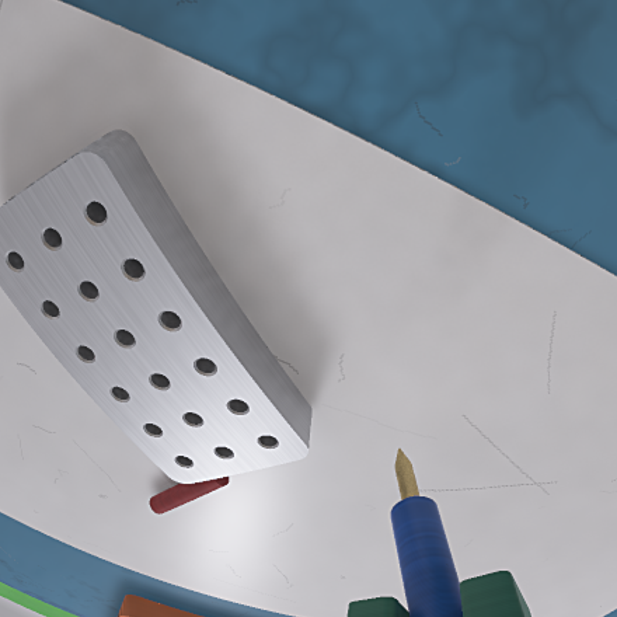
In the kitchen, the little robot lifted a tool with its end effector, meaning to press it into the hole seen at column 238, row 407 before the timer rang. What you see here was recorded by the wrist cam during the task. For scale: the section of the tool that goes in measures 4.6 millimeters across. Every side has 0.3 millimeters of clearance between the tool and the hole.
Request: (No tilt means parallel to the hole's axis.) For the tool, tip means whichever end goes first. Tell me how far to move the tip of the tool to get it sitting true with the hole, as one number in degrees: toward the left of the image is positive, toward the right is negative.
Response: -4°

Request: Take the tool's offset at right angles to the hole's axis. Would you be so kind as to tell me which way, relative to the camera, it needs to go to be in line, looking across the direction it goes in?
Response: Toward the camera

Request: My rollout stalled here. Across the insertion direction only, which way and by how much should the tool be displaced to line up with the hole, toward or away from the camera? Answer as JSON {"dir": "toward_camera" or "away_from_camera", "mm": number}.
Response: {"dir": "toward_camera", "mm": 5.4}

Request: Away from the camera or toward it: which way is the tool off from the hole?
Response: away

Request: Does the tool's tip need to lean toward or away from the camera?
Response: It needs to lean toward the camera.

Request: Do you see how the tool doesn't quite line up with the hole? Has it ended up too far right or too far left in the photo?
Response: It's ended up too far right.

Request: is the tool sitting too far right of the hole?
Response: yes
